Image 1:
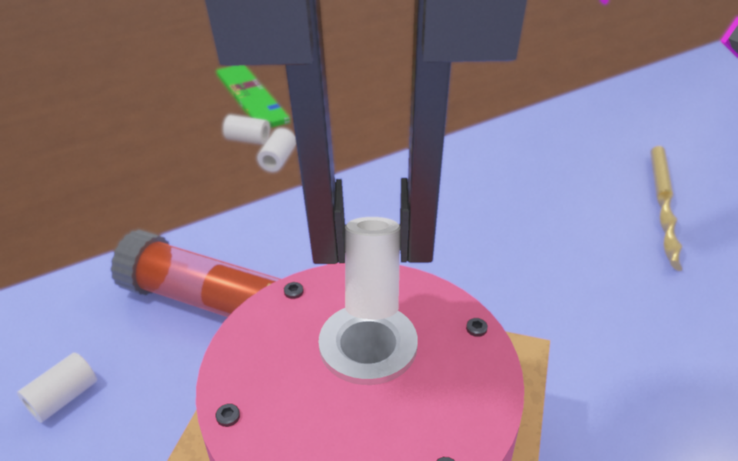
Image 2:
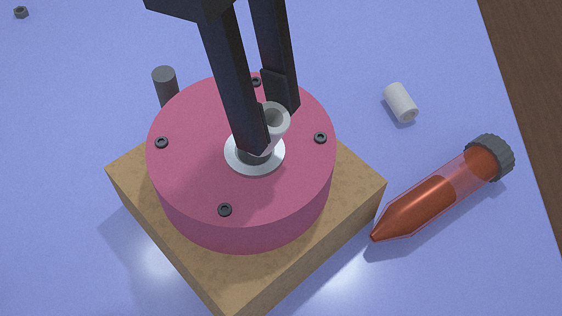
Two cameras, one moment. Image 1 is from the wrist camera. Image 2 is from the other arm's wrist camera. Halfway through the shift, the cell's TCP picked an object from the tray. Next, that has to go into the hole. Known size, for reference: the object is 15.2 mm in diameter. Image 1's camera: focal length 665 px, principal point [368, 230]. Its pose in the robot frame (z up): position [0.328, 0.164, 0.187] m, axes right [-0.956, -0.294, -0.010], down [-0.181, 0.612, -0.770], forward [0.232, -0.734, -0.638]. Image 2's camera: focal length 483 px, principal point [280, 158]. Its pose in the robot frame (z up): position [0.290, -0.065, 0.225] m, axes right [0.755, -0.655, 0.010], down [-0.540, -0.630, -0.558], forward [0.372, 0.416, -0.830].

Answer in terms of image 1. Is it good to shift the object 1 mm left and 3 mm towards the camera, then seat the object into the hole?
No. Tilt the object's rear end 20.2° towards the camera, pivoting on its leading end. Then make that move, and guide it straight in.
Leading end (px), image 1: [371, 307]
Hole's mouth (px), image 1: [368, 338]
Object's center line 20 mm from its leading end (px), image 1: [372, 242]
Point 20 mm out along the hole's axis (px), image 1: [367, 290]
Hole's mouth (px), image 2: [254, 149]
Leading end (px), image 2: [257, 141]
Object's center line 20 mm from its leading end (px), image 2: [269, 122]
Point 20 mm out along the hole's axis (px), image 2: [252, 123]
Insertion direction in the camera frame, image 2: [-0.01, 0.56, 0.83]
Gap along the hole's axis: 10 mm
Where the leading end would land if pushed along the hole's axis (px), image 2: [258, 154]
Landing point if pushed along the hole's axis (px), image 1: [372, 331]
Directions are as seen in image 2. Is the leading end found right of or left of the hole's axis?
Right
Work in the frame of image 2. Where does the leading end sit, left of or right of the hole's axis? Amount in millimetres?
Right, 2 mm
